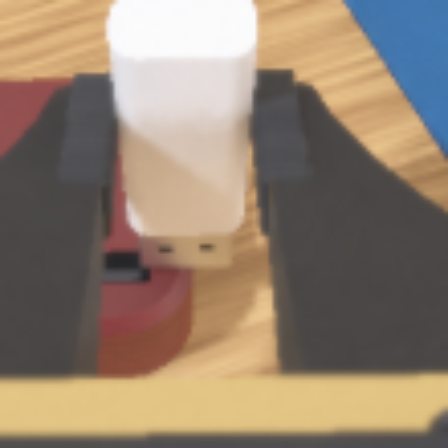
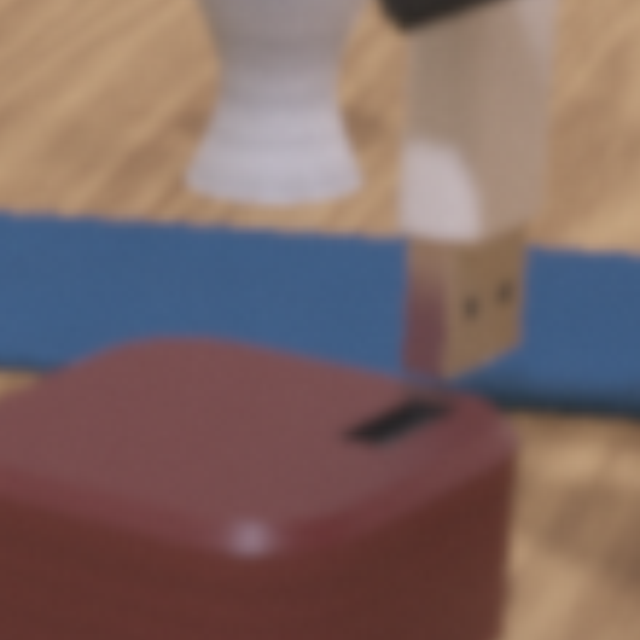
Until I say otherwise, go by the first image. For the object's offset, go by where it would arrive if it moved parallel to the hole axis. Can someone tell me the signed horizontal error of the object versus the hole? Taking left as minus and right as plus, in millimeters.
+11.0 mm
